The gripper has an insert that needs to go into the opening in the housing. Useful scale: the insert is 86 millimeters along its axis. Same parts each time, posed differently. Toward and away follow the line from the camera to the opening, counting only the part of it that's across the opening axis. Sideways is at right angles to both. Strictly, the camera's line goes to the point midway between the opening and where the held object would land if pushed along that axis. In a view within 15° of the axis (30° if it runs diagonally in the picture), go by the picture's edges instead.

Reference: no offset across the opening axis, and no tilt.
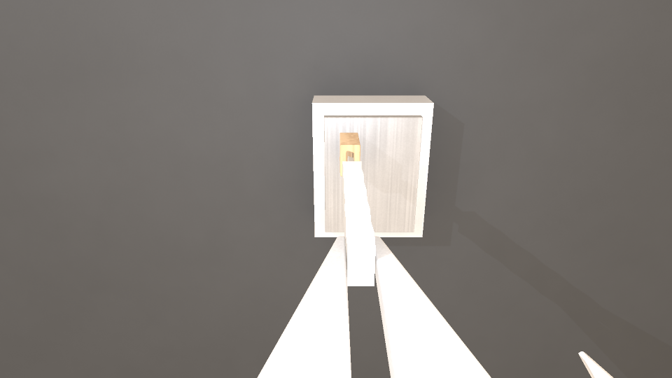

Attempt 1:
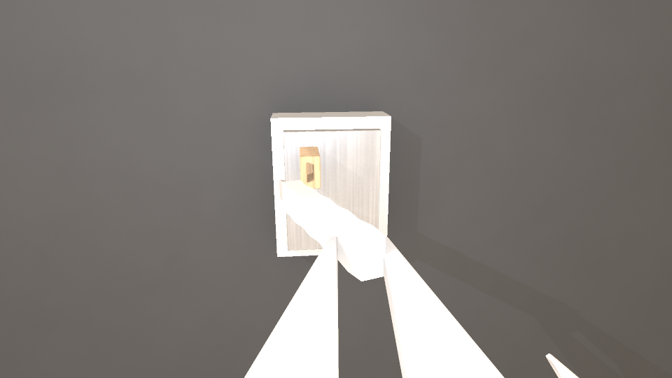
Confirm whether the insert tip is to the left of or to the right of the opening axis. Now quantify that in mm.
Left, 13.1 mm
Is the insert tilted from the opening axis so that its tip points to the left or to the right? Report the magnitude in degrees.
Left, 18.6°
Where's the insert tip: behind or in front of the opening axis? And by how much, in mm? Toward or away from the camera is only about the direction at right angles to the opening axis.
Behind, 5.5 mm

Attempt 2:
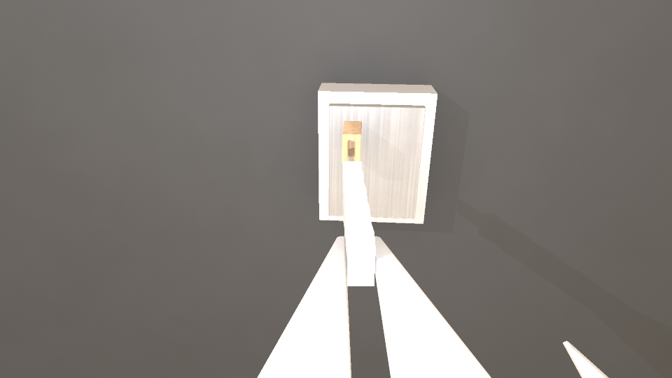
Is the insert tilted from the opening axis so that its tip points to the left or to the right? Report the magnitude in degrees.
Left, 3.3°
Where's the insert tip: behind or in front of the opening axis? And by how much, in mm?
Behind, 2.1 mm

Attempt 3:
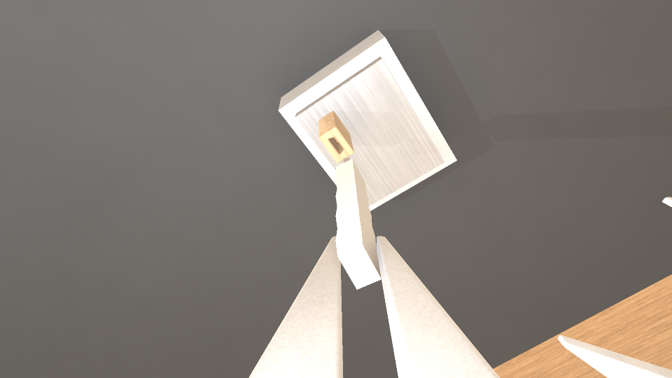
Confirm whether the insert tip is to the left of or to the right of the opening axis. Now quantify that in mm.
Right, 4.4 mm
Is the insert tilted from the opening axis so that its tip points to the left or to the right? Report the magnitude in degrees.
Right, 1.8°
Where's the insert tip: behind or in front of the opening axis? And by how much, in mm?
Behind, 9.1 mm

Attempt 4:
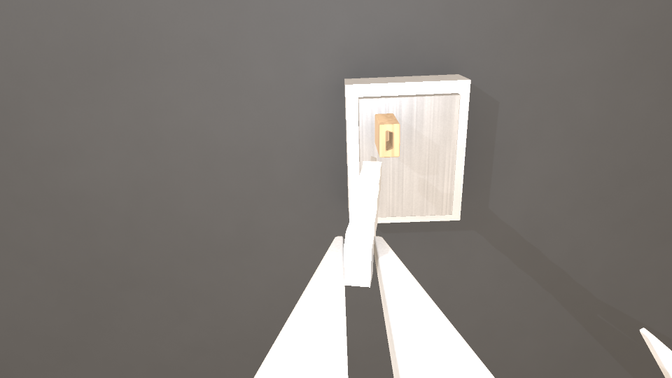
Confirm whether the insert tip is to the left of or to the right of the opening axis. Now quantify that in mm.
Left, 10.4 mm
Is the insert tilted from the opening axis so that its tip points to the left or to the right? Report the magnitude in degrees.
Right, 7.4°
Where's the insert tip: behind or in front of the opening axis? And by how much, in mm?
Behind, 7.0 mm

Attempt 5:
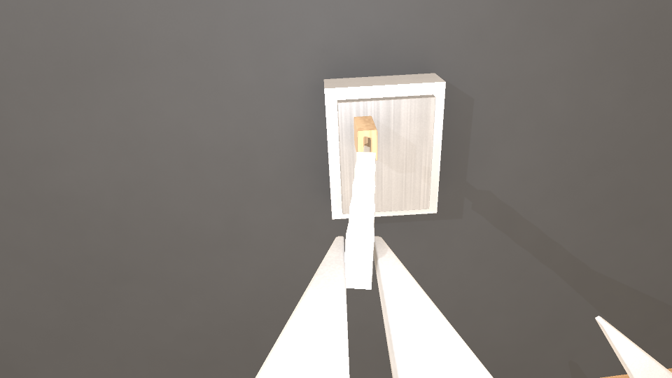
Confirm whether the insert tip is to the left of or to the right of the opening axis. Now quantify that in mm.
Left, 1.4 mm
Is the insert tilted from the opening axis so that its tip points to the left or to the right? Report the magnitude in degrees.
Right, 7.2°
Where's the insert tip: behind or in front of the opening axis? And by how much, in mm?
In front, 0.8 mm
